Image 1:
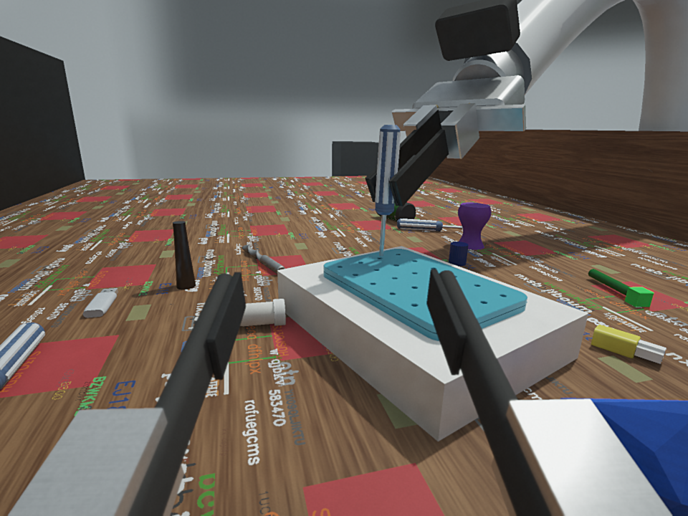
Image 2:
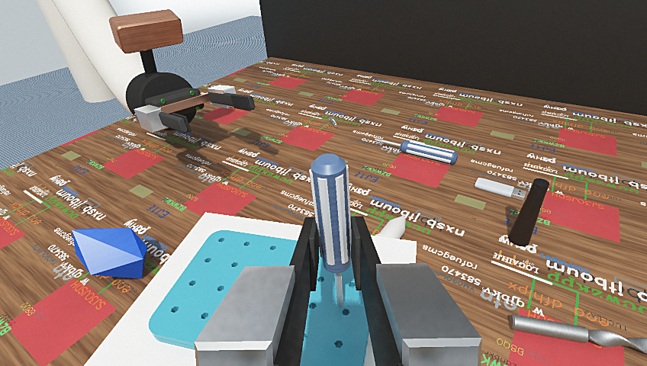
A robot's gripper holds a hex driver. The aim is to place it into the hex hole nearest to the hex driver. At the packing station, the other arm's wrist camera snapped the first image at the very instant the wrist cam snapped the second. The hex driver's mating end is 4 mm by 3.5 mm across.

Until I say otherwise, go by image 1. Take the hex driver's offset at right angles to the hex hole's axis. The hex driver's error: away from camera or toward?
Toward the camera.

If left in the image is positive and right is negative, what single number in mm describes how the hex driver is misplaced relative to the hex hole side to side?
-1.1 mm
